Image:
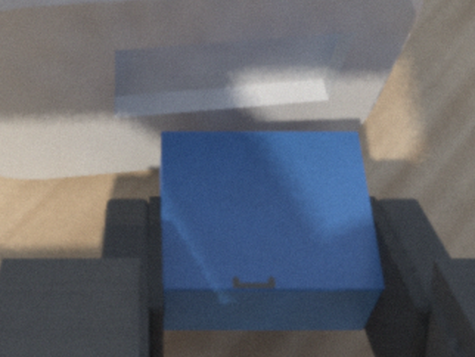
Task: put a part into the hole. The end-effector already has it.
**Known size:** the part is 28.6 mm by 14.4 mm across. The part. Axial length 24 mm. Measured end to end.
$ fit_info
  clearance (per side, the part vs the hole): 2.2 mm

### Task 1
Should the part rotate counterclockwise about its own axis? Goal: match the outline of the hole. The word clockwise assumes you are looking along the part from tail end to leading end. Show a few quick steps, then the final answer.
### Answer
Across its leading end, its midline runs from (160, 155) to (348, 155)
Matched to the hole, that would run from (160, 154) to (348, 157)
So it's rolled about 2° counterclockwise
So: no
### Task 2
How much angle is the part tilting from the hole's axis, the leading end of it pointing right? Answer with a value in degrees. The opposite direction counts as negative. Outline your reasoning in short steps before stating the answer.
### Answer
Leading end at (254, 155)
20 mm back along its center line: (265, 281)
If it were straight, that would be at (280, 284)
The difference has a component of 14.2 px left
At about 7.23 px/mm, that's 14.2 / 7.23 = 2.0 mm
Its tail end leans asin(2.0 / 20) = 6° that way, so its leading end points right
So: +6
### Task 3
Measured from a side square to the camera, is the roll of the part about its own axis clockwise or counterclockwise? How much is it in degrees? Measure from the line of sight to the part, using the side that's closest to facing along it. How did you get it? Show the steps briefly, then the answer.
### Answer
Across its leading end, its midline runs from (160, 155) to (348, 155)
Square to the camera, that would run from (161, 162) to (350, 149)
So it's rolled about 8° clockwise
So: clockwise, 8°
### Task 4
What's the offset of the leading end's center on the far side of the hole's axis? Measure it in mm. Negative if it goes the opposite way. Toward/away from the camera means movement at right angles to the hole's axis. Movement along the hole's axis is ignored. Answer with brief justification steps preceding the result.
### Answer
Leading end at (254, 155), hole at (229, 77)
Gap along the axis ≈ 6.4 mm
Pushed straight in, it lands at (247, 118)
Its miss has a component of 44.1 px away from the camera
Scale that way ≈ 3.18 px/mm
Offset = 44.1 / 3.18 = 13.9 mm
So: +13.9
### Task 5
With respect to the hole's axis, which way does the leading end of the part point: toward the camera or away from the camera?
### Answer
away
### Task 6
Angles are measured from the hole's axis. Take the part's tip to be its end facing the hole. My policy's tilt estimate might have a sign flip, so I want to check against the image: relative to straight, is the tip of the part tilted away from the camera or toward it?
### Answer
The tip is tilted away from the camera.
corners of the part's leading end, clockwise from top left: (160, 130), (357, 130), (340, 179), (159, 179)
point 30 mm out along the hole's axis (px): (269, 282)
